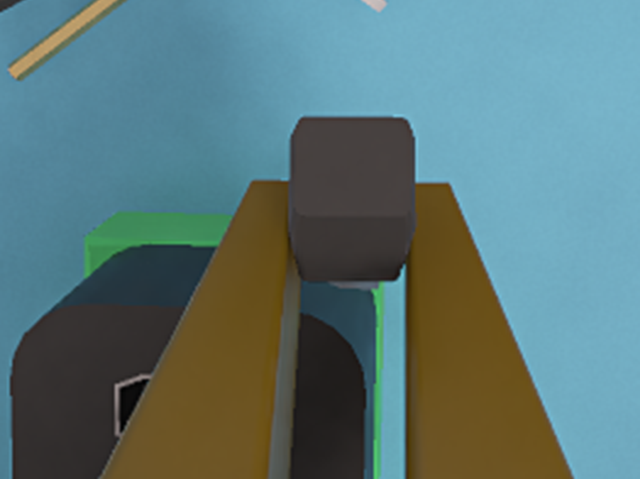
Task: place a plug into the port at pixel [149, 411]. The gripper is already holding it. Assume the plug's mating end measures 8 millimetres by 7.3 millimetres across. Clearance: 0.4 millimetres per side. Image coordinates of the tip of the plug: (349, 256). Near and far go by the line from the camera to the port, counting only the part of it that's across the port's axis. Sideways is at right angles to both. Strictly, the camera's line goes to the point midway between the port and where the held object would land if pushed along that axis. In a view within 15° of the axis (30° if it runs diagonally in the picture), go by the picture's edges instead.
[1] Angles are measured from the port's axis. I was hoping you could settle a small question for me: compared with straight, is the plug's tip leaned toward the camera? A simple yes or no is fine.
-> No

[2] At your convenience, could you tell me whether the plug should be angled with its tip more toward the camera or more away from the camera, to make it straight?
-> Toward

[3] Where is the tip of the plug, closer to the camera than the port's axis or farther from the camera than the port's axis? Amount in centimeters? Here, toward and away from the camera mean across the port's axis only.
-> 3.1 cm closer

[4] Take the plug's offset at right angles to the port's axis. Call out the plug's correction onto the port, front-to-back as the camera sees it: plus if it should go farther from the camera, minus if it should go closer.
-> +31 mm

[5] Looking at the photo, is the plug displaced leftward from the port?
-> No

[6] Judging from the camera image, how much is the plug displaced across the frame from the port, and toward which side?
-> 14 mm toward the right

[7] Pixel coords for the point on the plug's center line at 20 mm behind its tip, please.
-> (350, 223)

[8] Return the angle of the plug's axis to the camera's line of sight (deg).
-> 10

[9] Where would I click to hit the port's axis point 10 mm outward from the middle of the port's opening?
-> (129, 442)

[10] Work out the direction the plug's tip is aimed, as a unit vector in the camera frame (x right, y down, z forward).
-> [-0.03, 0.27, 0.96]

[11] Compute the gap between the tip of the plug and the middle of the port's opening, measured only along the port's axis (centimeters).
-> 0.4

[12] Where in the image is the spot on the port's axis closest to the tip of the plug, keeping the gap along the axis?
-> (141, 424)

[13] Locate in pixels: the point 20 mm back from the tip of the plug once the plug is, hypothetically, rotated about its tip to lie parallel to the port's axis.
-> (336, 302)

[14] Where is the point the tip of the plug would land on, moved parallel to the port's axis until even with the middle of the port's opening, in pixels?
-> (351, 248)
